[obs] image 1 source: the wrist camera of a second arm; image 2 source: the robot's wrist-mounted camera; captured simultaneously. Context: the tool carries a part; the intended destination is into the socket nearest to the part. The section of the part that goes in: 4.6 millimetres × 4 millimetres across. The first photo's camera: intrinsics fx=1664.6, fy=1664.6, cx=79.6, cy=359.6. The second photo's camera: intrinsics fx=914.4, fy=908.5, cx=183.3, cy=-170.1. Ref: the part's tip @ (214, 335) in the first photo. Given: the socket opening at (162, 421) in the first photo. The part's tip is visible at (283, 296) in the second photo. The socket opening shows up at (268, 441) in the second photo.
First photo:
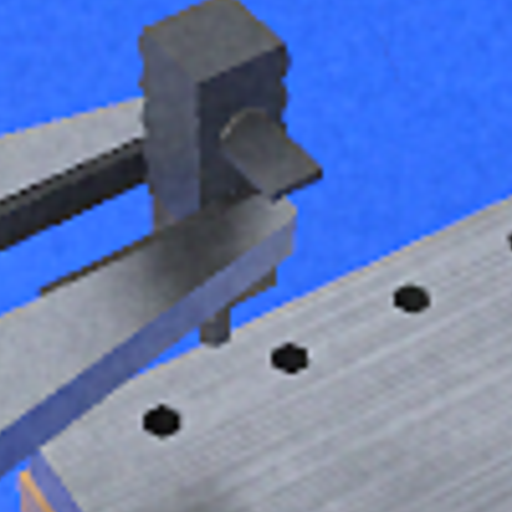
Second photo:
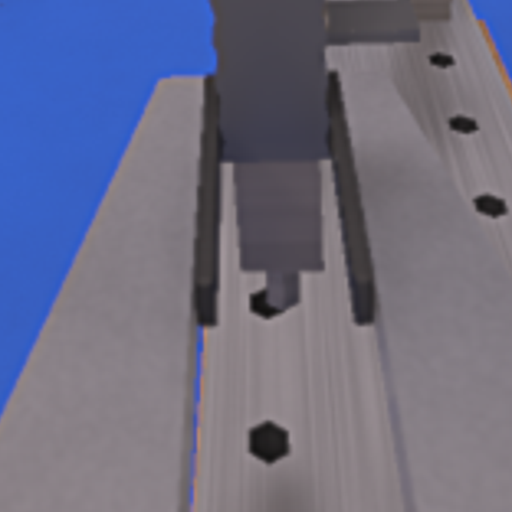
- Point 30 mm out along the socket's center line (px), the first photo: (164, 272)
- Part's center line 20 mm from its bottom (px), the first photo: (213, 223)
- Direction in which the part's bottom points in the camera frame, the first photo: [0.06, 0.64, 0.77]
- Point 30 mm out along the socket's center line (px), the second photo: (266, 246)
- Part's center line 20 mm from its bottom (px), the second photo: (276, 162)
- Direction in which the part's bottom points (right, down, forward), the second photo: [0.08, 0.94, 0.34]
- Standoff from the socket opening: 16.3 mm
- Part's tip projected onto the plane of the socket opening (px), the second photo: (284, 395)
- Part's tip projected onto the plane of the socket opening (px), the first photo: (210, 412)

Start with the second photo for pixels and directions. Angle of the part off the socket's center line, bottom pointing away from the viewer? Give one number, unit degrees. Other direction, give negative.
1

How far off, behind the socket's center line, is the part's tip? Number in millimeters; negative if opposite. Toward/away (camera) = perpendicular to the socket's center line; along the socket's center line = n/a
6.3

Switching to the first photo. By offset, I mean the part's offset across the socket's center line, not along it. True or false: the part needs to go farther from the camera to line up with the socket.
False

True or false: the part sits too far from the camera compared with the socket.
True

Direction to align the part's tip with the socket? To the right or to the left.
Left

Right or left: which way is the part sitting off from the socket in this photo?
right
